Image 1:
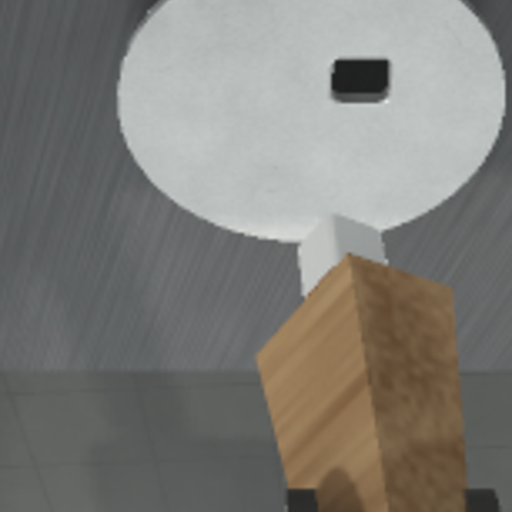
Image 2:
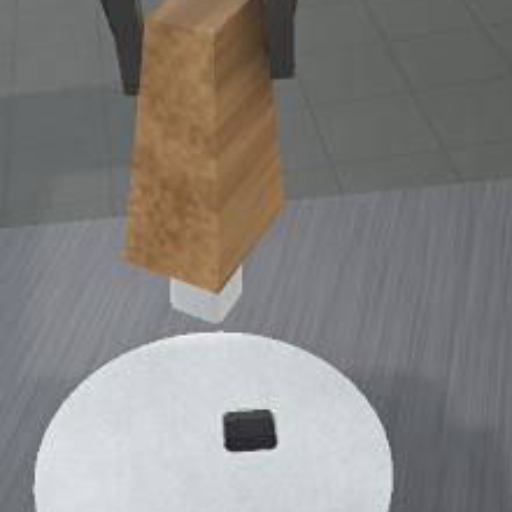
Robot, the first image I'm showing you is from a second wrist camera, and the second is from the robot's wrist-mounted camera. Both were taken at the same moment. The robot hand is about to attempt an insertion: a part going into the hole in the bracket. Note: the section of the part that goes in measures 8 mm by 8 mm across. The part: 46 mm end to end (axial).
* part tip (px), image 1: (338, 239)
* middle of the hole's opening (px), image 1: (360, 81)
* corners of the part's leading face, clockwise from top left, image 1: (328, 209), (384, 229), (348, 268), (293, 250)
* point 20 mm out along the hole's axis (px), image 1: (370, 181)
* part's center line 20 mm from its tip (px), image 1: (361, 378)
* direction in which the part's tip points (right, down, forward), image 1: [-0.08, -0.63, 0.78]
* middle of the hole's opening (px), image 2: (249, 429)
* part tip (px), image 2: (206, 299)
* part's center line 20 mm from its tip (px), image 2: (206, 187)
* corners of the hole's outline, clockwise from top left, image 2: (222, 411), (272, 407), (278, 448), (225, 451)
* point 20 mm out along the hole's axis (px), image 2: (242, 342)
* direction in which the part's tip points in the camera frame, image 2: [0.07, 0.76, 0.65]
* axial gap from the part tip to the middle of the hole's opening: 29.7 mm
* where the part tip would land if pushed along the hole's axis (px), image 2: (222, 432)
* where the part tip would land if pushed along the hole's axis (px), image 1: (329, 83)
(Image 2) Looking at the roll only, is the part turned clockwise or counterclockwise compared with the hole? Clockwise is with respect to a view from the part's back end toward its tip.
clockwise
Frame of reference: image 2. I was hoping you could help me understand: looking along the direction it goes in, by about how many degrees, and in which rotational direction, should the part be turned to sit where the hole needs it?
30° counterclockwise
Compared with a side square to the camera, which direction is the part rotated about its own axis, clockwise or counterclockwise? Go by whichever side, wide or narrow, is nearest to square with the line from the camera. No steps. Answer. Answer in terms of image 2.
clockwise
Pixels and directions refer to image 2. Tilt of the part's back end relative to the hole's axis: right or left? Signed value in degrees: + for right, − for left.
4
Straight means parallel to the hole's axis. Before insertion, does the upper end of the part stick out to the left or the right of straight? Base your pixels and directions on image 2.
right
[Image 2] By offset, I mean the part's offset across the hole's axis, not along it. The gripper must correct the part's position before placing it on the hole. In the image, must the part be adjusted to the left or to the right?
To the right
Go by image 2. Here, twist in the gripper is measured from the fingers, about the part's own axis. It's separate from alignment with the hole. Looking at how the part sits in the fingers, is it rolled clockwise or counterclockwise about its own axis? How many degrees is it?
30 degrees clockwise
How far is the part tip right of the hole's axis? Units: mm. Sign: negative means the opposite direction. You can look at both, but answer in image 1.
-4.4
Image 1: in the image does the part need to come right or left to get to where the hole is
right
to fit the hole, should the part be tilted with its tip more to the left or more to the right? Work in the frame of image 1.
right
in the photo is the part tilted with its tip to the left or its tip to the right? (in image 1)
left
